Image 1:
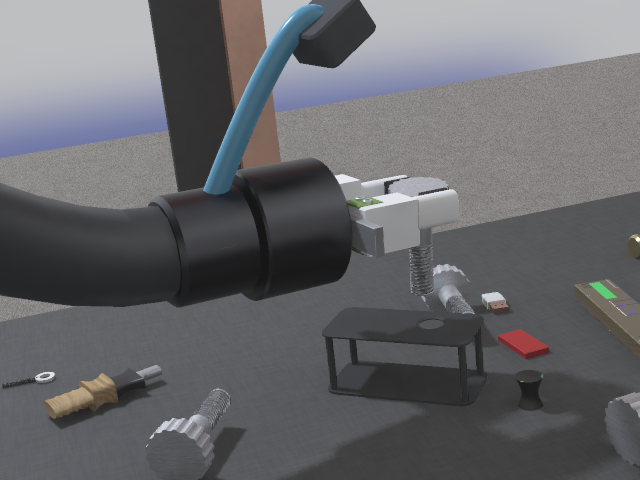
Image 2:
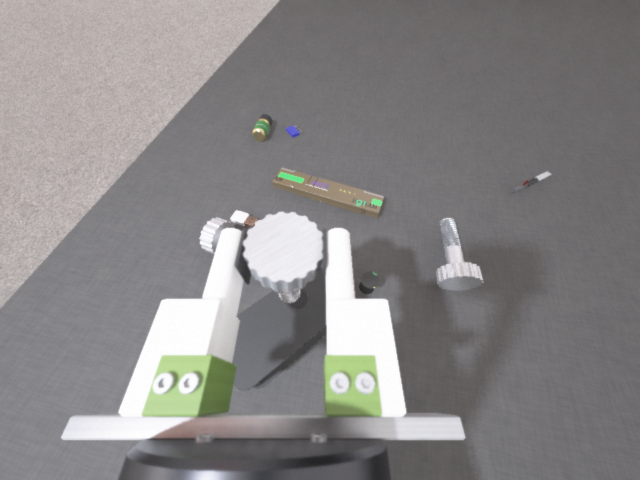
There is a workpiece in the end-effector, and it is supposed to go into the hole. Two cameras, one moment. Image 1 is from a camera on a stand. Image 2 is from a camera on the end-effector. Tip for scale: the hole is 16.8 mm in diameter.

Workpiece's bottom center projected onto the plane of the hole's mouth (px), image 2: (292, 301)
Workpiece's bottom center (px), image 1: (422, 291)
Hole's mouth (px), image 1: (431, 322)
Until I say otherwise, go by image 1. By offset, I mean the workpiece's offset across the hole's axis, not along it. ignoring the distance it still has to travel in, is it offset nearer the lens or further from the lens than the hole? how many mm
further from the lens, 2 mm
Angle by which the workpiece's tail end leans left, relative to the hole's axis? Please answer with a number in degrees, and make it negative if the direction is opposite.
-2
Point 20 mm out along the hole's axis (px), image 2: (295, 290)
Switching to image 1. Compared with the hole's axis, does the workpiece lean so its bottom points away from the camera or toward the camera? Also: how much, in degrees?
4° away
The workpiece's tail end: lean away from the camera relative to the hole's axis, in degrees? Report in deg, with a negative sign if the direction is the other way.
-4
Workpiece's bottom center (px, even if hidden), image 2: (289, 292)
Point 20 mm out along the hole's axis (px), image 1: (429, 294)
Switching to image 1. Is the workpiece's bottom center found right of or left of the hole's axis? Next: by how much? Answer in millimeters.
4 mm left
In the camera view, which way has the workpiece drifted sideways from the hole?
To the left
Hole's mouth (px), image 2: (297, 298)
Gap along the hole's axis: 22 mm
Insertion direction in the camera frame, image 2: [0.00, 0.52, 0.86]
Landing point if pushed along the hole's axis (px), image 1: (424, 321)
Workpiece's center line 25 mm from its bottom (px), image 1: (421, 256)
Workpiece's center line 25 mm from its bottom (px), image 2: (288, 280)
